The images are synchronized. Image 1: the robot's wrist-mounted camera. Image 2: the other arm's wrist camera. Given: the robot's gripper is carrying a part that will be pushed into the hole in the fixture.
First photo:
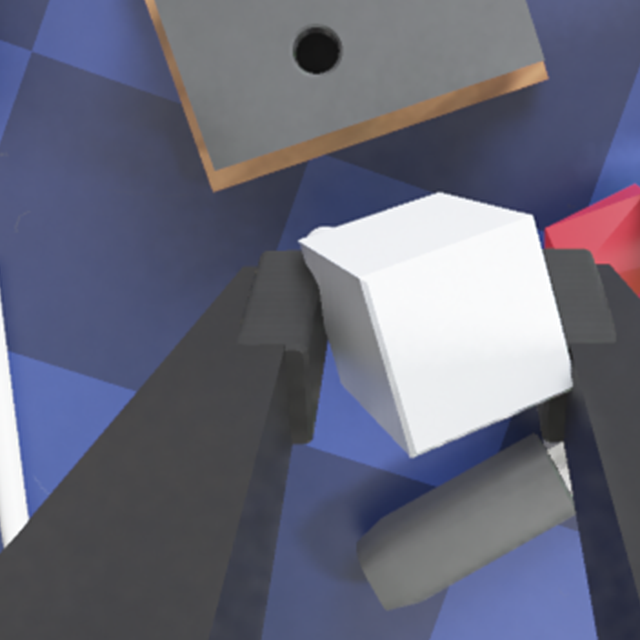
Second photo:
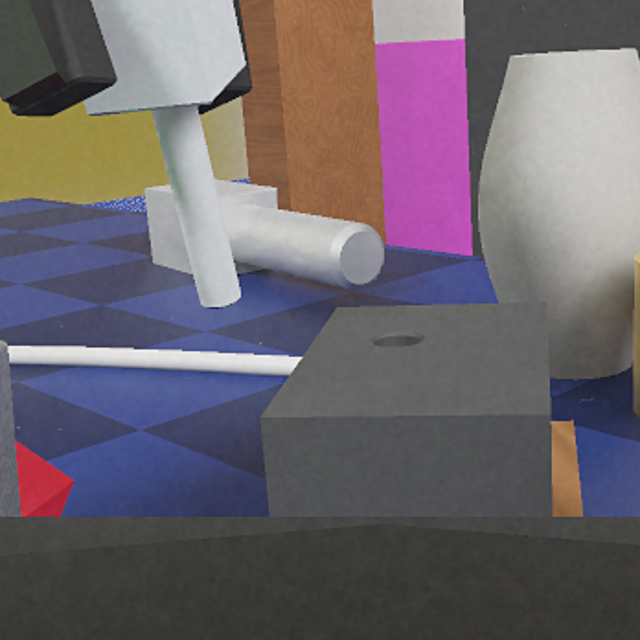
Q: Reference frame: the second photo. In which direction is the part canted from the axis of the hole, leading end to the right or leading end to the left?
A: right
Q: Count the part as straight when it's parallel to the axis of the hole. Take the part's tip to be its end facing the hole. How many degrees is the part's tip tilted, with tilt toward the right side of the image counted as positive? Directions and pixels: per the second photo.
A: 6°
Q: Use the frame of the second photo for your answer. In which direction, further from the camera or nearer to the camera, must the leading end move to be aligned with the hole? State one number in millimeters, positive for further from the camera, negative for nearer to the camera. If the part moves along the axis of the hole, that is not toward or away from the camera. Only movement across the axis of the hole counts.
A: -14.2
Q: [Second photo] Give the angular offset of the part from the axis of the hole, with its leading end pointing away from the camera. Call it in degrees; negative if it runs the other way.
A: 12
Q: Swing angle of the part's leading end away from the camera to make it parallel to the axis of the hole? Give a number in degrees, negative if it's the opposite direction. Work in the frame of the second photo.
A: -12
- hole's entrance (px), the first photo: [316, 50]
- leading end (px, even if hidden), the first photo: [324, 248]
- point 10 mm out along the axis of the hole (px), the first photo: [315, 48]
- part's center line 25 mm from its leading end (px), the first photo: [370, 275]
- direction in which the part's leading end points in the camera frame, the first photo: [-0.33, -0.04, 0.94]
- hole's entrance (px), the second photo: [397, 339]
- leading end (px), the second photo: [221, 300]
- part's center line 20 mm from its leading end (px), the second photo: [191, 178]
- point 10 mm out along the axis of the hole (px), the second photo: [393, 271]
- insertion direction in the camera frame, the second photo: [0.06, 0.96, 0.29]
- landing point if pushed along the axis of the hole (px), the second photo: [224, 328]
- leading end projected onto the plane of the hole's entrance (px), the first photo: [324, 243]
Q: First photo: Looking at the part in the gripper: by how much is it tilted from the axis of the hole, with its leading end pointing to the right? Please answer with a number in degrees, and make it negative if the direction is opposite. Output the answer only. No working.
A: -14
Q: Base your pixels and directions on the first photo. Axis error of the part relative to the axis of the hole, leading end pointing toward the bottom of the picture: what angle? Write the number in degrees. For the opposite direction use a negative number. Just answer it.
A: 1
